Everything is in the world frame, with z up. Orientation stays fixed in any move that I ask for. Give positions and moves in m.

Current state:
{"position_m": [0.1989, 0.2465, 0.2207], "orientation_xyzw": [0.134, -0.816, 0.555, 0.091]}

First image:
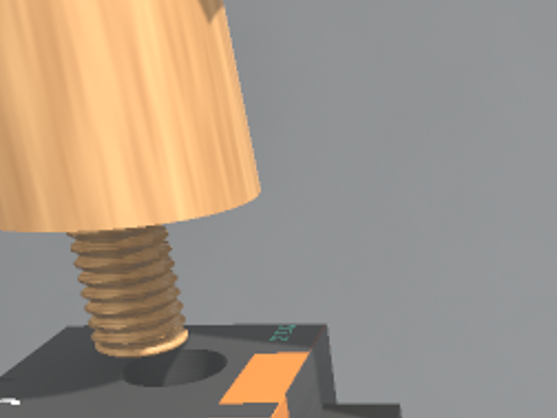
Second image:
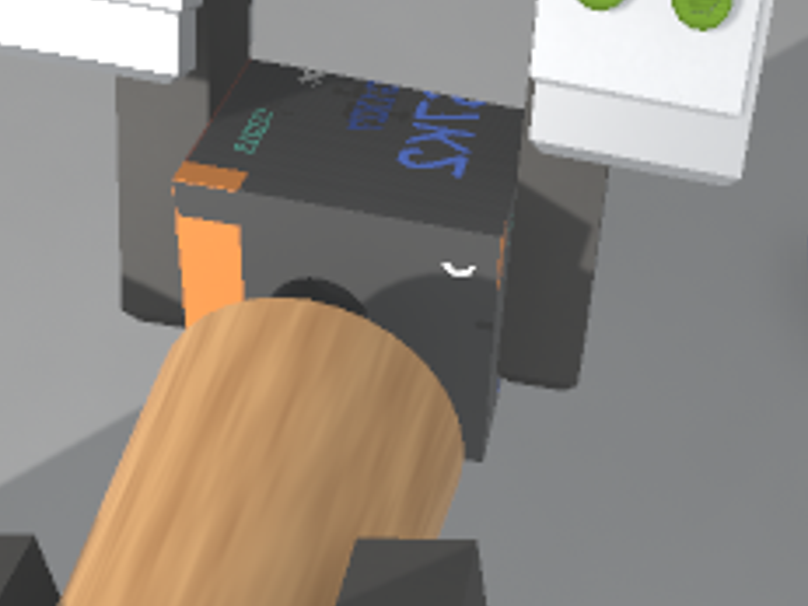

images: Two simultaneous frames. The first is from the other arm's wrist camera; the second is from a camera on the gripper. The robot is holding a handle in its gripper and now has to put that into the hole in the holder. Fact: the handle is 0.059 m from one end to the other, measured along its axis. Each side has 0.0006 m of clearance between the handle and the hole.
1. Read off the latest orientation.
[0.134, -0.816, 0.555, 0.091]
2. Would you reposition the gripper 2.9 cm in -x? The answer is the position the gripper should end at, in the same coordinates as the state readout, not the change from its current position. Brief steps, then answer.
Now at [0.1989, 0.2465, 0.2207]
Move by [-0.0290, 0.0000, 0.0000]
x: 0.1989 - 0.0290 = 0.1699
y: 0.2465 + 0.0000 = 0.2465
z: 0.2207 + 0.0000 = 0.2207
Answer: [0.1699, 0.2465, 0.2207]
